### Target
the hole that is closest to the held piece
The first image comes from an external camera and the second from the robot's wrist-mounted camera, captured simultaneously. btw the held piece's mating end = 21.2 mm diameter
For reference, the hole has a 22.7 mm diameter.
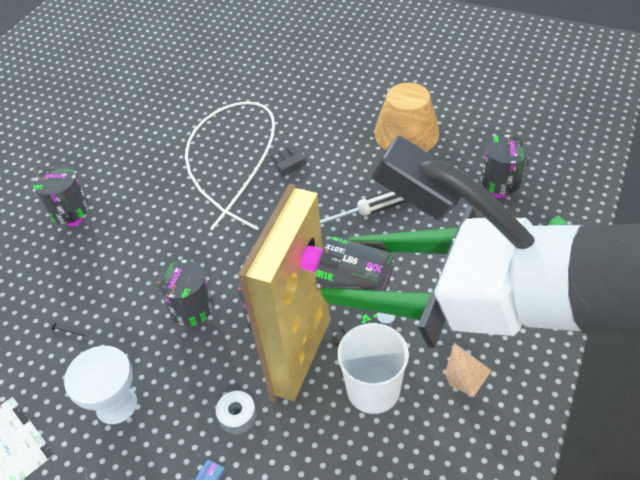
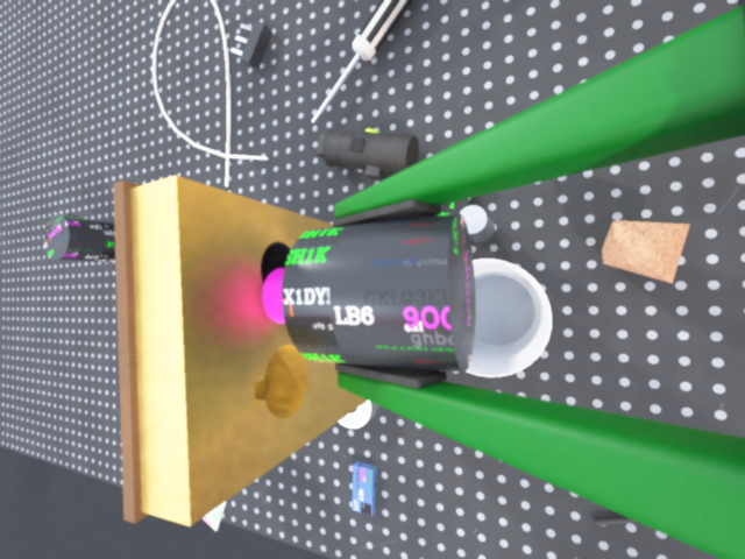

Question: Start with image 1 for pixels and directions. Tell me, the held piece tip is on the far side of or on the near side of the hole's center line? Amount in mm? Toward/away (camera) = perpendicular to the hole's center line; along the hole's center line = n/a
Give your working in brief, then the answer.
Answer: Image 1: tip at (306, 257), hole at (309, 251)
Image 2: tip at (279, 295), hole at (281, 272)
Let g be the gap along the axis, d the offset away from image 1's camera, and s the offset downward in image 1
s ≈ 6.1 mm
In image 1 it looks -1.7 mm out along the axis: 0.96 g + 0.29 d = -1.7
In image 2 it looks 9.1 mm across the axis (down is positive): -0.5 d + 0.87 s = 9.1
Solving: g = 0.5 mm, d = -7.6 mm
Answer: 7.6 mm to the near side
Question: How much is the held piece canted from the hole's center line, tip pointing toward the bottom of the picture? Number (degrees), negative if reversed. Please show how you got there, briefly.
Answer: Tip at (306, 257)
50 mm back along its center line: (360, 274)
If it were straight, that would be at (361, 272)
The difference has a component of 2.1 px toward the bottom of the picture
At about 1.21 px/mm, that's 2.1 / 1.21 = 1.7 mm
Its rear end leans asin(1.7 / 50) = 2° that way, so its tip points toward the top of the picture
Answer: -2
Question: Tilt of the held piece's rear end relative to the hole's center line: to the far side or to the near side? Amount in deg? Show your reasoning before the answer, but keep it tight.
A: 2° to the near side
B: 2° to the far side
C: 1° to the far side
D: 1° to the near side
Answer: If it were straight, the held piece would be seen about 73° from end-on
It's seen about 71° from end-on
Its rear end leans 73 - 71 = 2° to the near side, so its tip points to the far side
Answer: A
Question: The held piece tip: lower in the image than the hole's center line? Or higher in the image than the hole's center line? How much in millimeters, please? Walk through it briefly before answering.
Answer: Tip at (306, 257), hole at (309, 251)
Gap along the axis ≈ 0.6 mm
Pushed straight in, it lands at (305, 257)
Its miss has a component of 7.1 px toward the bottom of the picture
Scale that way ≈ 1.17 px/mm
Offset = 7.1 / 1.17 = 6.1 mm
Answer: 6.1 mm lower
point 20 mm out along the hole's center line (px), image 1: (331, 256)
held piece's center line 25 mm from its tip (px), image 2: (335, 294)
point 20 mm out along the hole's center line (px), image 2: (324, 267)
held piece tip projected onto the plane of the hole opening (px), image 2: (278, 295)
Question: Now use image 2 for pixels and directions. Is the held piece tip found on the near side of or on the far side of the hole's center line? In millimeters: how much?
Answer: 3.1 mm to the near side
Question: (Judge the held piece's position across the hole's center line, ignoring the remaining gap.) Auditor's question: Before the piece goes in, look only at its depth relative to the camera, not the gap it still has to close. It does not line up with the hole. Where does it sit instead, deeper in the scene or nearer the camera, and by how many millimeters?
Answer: Nearer the camera, 3.1 mm
